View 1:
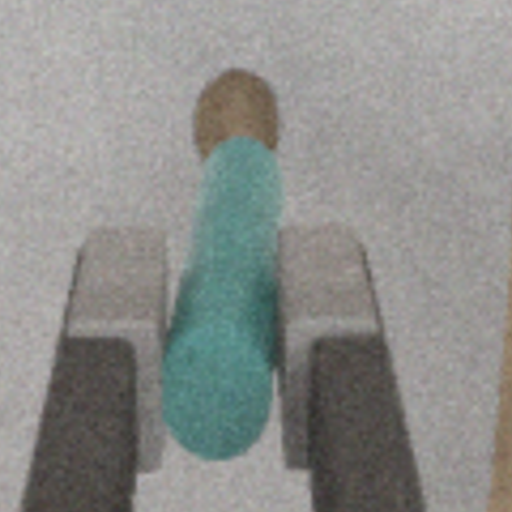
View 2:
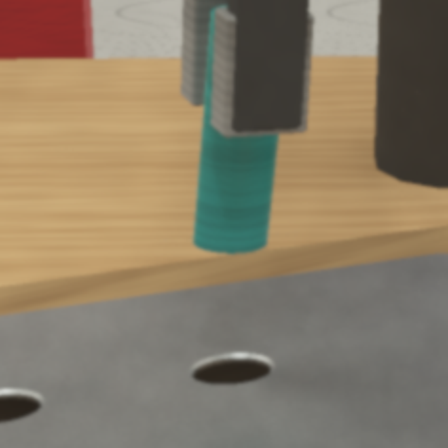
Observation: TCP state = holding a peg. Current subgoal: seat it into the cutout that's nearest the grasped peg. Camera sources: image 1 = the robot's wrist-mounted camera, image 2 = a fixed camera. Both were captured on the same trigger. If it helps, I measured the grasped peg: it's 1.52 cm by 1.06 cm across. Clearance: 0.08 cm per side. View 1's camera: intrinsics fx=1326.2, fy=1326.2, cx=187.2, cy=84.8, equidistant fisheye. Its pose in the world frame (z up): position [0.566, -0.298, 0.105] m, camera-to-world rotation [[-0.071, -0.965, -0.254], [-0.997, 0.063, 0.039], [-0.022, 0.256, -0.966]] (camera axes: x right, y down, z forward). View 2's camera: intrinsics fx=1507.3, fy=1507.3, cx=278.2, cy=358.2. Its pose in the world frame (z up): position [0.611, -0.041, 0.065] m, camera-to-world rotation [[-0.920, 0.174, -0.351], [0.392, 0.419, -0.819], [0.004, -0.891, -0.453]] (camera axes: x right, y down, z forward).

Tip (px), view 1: (242, 193)
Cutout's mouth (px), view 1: (238, 128)
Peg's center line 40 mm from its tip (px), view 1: (219, 361)
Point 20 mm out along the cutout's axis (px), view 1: (240, 173)
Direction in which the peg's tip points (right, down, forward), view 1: [0.09, -0.33, 0.94]
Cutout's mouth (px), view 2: (232, 368)
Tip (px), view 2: (230, 242)
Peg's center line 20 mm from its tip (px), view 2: (239, 146)
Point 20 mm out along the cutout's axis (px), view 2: (231, 279)
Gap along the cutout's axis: 28 mm
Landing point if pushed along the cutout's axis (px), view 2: (231, 368)
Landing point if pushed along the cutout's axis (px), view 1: (238, 128)
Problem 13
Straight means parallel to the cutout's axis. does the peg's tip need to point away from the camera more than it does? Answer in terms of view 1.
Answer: yes
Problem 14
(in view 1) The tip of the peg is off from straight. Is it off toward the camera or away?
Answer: toward
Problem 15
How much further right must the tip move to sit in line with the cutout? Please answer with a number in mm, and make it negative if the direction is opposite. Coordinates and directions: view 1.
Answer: 0
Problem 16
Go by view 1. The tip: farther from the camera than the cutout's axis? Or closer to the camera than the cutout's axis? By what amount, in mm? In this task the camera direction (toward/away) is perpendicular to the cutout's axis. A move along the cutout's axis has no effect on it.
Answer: 0 mm
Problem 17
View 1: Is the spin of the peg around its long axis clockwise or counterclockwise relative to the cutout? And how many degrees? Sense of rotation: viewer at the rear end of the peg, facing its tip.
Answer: 0.0 degrees
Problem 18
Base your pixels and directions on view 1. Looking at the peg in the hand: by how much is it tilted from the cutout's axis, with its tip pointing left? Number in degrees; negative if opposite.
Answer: -4.3
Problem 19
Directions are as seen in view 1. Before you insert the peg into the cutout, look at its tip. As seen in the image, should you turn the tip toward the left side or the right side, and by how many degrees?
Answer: The left side, 4.3 degrees
